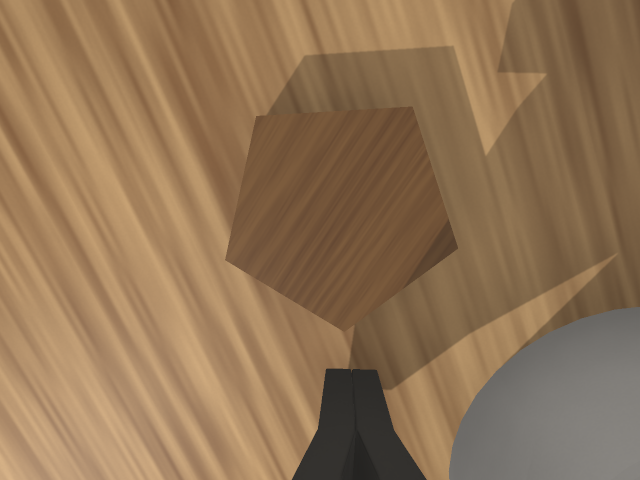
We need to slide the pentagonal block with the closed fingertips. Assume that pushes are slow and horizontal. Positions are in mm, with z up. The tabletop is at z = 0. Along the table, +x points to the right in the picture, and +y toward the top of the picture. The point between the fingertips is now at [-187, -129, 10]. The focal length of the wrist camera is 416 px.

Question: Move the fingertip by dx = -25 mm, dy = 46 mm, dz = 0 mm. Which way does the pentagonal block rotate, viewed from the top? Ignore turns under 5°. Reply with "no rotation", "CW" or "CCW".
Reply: CW

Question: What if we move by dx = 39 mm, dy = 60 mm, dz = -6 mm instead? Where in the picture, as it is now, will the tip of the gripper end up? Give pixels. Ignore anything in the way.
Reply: [475, 221]

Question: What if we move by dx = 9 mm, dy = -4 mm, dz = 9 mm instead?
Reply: [380, 425]

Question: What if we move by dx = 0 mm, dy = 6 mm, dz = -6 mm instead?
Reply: [349, 372]

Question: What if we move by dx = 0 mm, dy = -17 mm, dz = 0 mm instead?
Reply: [348, 439]
